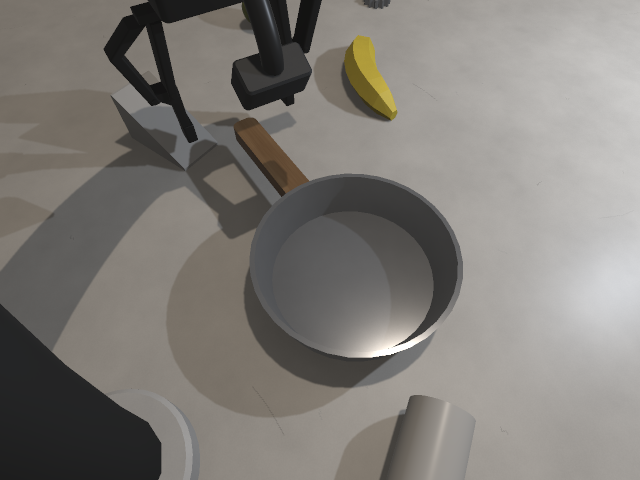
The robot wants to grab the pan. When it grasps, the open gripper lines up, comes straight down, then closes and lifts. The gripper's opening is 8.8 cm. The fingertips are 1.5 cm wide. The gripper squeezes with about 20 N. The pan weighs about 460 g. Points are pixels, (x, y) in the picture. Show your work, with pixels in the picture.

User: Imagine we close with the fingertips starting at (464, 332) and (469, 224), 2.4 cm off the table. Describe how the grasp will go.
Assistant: Way in: clear.
The fingers overlap it by 1.4 cm from their tips.
They only catch its edge, so the first finger pushes it aside.
Answer: A finger catches its edge, and pushes it aside.
